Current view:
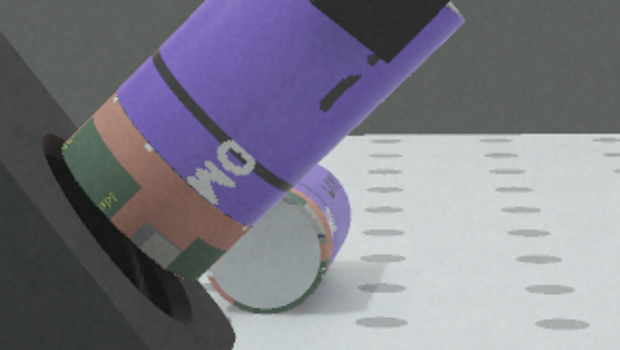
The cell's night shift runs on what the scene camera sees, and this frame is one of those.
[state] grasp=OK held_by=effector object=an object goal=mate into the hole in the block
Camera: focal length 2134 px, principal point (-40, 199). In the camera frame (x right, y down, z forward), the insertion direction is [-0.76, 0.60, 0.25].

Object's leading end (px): (129, 213)
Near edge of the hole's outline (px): (100, 241)
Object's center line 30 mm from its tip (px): (286, 58)
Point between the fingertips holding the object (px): (332, 17)
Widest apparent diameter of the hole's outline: 207 px
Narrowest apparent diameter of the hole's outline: 42 px
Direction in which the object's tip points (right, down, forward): [-0.67, 0.69, 0.26]
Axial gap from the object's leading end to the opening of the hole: 1.6 mm
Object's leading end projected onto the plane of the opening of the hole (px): (120, 220)
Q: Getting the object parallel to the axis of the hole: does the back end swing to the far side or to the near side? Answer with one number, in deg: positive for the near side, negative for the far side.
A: -1.3
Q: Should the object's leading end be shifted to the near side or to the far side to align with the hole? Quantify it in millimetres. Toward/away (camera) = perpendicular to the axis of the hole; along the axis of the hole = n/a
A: Near side, 4.2 mm
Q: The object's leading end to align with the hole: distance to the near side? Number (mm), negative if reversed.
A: 4.2
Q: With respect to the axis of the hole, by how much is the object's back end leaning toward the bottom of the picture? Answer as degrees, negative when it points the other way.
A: -6.9
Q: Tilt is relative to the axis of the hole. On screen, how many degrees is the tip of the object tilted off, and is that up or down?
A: 6.9°, down
